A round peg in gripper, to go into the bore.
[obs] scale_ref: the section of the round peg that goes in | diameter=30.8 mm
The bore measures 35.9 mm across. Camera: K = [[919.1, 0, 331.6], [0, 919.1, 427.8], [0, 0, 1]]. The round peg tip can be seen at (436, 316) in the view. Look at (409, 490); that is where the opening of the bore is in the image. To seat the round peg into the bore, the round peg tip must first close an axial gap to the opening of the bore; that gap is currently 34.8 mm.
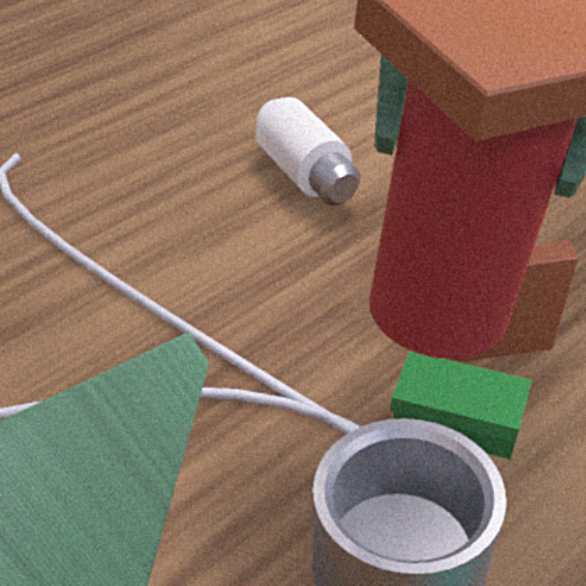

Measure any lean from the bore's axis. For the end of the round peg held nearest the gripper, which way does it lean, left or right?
right
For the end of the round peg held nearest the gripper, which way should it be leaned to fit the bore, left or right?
left
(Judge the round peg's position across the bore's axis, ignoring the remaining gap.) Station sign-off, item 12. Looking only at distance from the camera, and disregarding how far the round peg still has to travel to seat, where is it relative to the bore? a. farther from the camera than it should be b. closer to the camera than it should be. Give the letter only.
a
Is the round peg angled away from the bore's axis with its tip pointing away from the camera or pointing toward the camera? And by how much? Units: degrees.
1° toward
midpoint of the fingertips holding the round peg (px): (474, 167)
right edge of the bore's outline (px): (485, 502)
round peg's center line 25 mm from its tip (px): (460, 223)
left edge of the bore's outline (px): (334, 479)
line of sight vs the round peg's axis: 49°
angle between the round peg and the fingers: 65°
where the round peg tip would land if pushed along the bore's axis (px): (421, 419)
